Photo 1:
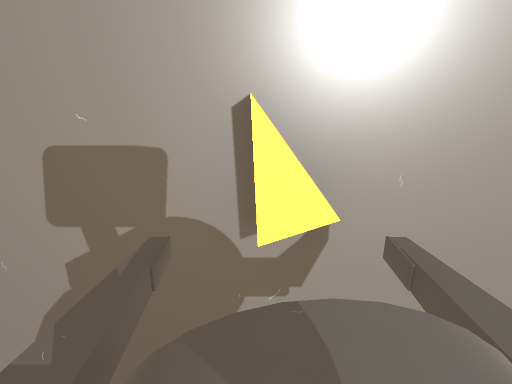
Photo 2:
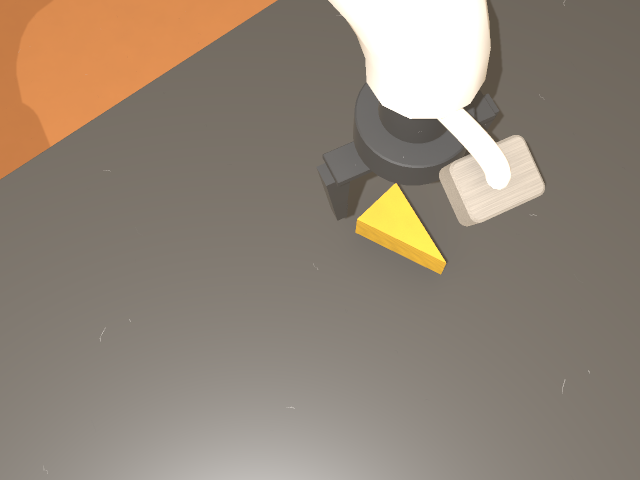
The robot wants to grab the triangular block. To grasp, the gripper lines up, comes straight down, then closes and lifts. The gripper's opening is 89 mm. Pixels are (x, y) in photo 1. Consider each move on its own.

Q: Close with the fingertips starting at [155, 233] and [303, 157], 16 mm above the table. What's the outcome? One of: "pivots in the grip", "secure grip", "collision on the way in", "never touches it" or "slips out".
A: secure grip

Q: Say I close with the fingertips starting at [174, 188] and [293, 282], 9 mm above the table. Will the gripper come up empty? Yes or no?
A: Yes

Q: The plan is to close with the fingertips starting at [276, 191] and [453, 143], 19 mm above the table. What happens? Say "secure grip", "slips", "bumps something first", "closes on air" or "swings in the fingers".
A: bumps something first

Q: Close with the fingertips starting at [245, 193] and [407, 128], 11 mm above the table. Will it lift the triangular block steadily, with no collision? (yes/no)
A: yes

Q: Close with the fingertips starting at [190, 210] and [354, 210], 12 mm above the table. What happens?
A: It's held firmly, and lifts cleanly.

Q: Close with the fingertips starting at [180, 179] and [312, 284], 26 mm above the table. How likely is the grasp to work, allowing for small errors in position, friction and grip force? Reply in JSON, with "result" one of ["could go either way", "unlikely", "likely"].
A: {"result": "could go either way"}
